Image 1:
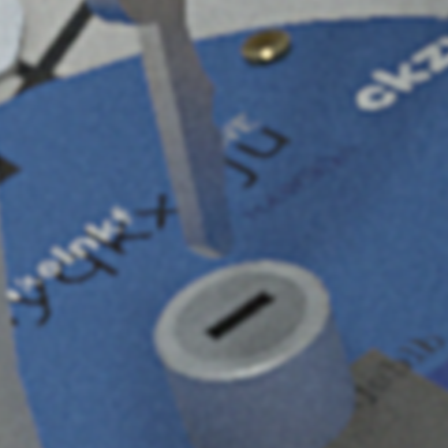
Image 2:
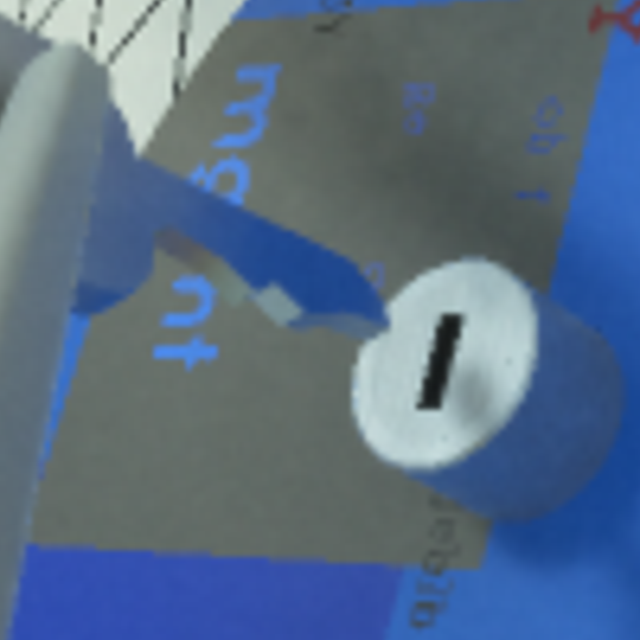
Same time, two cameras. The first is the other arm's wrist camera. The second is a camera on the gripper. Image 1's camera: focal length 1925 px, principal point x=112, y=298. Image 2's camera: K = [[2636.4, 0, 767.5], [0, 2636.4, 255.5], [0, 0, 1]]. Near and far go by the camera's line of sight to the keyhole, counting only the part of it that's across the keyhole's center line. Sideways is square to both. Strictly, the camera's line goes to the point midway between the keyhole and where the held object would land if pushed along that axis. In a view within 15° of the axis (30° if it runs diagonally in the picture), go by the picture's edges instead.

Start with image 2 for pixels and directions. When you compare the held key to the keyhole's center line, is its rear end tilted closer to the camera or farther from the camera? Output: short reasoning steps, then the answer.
If it were straight, the held key would be seen about 45° from end-on
It's seen about 43° from end-on
Its rear end leans 45 - 43 = 2° closer to the camera, so its tip points farther from the camera
=> Closer

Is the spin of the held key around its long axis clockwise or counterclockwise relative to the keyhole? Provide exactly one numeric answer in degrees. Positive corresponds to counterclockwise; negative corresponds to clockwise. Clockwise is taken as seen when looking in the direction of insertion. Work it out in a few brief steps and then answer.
Across its tip, its midline runs from x=365, y=329 to x=388, y=315
Matched to the keyhole, that would run from x=365, y=322 to x=388, y=322
So it's rolled about 29° counterclockwise
=> 29

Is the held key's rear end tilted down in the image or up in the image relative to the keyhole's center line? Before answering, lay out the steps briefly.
Tip at x=376, y=322
20 mm back along its center line: x=199, y=239
If it were straight, that would be at x=204, y=215
The difference has a component of 23.3 px down in the image
At about 14.3 px/mm, that's 23.3 / 14.3 = 1.6 mm
Its rear end leans asin(1.6 / 20) = 5° that way, so its tip points up in the image
=> Down
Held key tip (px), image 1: x=219, y=250
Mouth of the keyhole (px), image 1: x=240, y=315
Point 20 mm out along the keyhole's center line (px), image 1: x=187, y=153
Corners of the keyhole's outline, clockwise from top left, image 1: x=202, y=332, x=262, y=290, x=278, y=299, x=216, y=342
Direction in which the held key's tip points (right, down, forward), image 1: [0.21, 0.81, 0.54]
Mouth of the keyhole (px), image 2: x=440, y=362
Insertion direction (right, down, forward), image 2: [0.49, 0.40, 0.78]
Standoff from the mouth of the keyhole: 8.3 mm
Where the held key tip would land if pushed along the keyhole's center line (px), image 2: x=440, y=362
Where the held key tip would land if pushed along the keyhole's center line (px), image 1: x=240, y=315
